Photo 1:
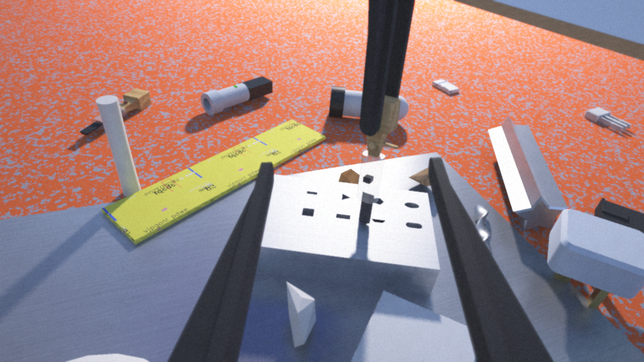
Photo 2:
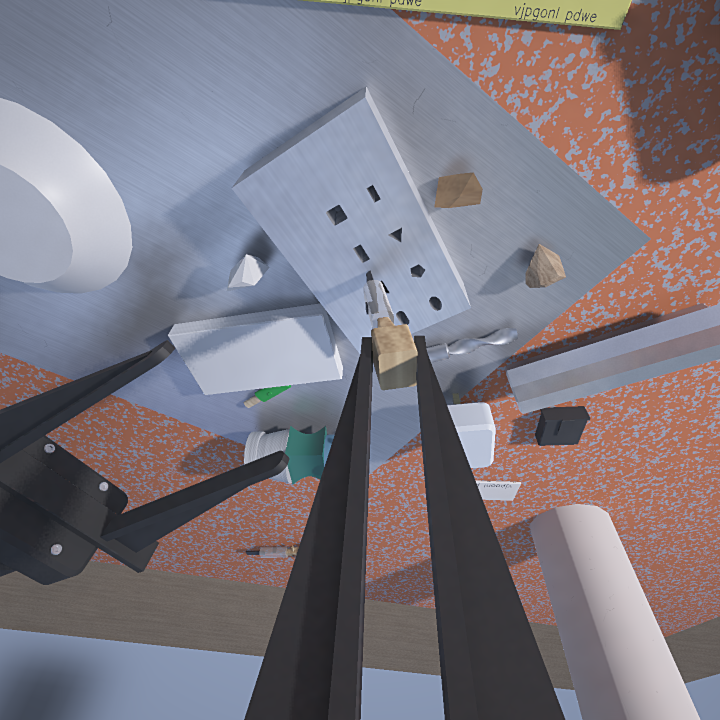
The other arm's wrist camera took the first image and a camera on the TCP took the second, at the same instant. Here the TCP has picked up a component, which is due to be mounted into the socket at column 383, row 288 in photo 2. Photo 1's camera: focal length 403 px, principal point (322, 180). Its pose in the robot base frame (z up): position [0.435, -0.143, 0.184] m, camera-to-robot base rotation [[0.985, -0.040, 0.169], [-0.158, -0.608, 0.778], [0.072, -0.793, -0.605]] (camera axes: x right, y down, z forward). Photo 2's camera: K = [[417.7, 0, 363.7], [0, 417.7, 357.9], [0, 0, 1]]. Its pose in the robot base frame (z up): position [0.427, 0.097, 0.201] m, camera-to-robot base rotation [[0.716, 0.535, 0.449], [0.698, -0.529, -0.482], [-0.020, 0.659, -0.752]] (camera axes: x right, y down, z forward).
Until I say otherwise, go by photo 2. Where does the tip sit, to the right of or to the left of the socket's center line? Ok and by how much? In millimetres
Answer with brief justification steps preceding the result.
Tip at (368, 277), socket at (383, 288)
Gap along the axis ≈ 0.6 mm
Pushed straight in, it lands at (368, 276)
Its miss has a component of 14.7 px to the left
Scale that way ≈ 2.06 px/mm
Offset = 14.7 / 2.06 = 7.1 mm
Final answer: 7.1 mm left
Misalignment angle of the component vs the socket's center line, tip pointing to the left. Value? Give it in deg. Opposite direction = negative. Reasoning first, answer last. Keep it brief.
Tip at (368, 277)
50 mm back along its center line: (386, 332)
If it were straight, that would be at (367, 343)
The difference has a component of 19.2 px to the right
At about 2.58 px/mm, that's 19.2 / 2.58 = 7.4 mm
Its tail end leans asin(7.4 / 50) = 9° that way, so its tip points to the left
Final answer: 9
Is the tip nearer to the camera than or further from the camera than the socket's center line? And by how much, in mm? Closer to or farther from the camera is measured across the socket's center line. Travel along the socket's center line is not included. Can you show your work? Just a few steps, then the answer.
Photo 2: tip at (368, 277), socket at (383, 288)
Photo 1: tip at (363, 221), socket at (378, 221)
Let g be the gap along the axis, d the offset away from photo 2's camera, and s the offset to the right in photo 2
s ≈ -7.1 mm
In photo 2 it looks -5.2 mm out along the axis: 0.52 g + 0.85 d + 0.03 s = -5.2
In photo 1 it looks -2.5 mm out along the axis: 0.75 g - 0.24 d + 0.62 s = -2.5
Solving: g = 0.6 mm, d = -6.2 mm
Final answer: 6.2 mm nearer
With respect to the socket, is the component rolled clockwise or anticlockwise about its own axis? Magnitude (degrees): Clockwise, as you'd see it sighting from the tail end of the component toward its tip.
27° clockwise
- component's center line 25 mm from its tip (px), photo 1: (369, 184)
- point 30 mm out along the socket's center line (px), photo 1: (387, 180)
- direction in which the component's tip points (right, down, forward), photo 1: [-0.08, 0.89, 0.46]
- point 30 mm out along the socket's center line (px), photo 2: (384, 324)
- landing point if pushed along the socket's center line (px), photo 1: (363, 222)
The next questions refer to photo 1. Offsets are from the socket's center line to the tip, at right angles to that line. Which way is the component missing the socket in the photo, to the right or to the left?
It's missing it to the left.
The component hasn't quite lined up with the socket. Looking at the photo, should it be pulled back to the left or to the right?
It should be pulled back to the right.
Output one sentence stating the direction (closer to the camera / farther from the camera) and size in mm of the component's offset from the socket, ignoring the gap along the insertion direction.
The component is 4.2 mm closer to the camera.
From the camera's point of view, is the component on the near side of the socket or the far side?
The near side.
